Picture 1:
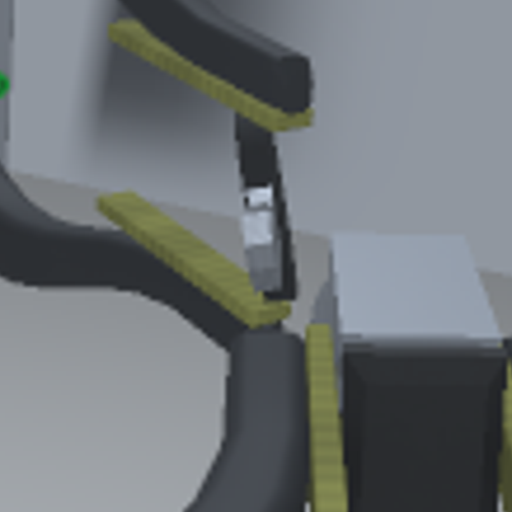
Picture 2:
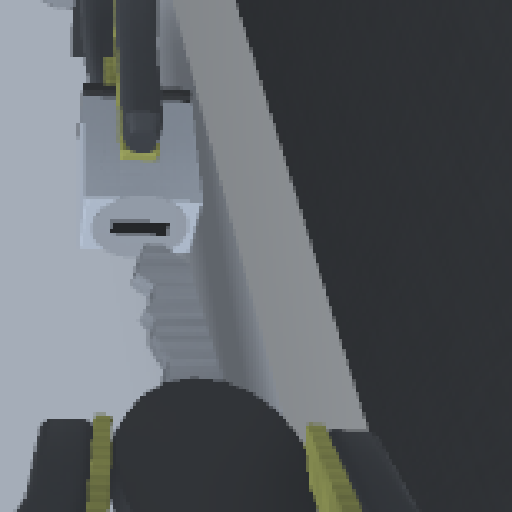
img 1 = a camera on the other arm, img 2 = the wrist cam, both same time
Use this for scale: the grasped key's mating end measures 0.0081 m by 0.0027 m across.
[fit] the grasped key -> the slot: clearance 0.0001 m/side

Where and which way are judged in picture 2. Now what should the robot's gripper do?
Swing the grasped key's back end 9 deg left and 3 deg closer to the camera, pivoting on its tip. Turn it 11 deg counterclockwise, as seen from its back end. Move the grasped key 1 mm left and 12 mm farther from the camera. Then slide it straight in.
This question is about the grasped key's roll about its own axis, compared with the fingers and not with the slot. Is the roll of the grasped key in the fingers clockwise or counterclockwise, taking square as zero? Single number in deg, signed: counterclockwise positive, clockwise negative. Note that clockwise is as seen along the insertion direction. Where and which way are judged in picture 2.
-16
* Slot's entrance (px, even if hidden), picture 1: [392, 324]
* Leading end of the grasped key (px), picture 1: [260, 256]
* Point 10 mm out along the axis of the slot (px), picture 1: [383, 280]
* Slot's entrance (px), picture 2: [139, 227]
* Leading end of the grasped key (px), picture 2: [150, 250]
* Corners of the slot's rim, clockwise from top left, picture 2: [112, 219], [169, 222], [166, 235], [110, 233]
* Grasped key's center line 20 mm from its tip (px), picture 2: [187, 385]
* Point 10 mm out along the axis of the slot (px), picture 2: [143, 283]
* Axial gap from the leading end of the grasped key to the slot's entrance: 13 mm
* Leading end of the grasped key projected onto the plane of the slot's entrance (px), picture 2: [145, 173]
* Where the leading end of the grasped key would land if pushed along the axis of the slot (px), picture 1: [258, 313]
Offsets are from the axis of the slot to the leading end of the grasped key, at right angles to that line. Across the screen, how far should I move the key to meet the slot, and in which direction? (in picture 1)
11 mm to the right
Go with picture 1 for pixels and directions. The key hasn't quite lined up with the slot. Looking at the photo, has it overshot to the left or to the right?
It has overshot to the left.
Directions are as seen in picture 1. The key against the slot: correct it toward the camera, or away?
away
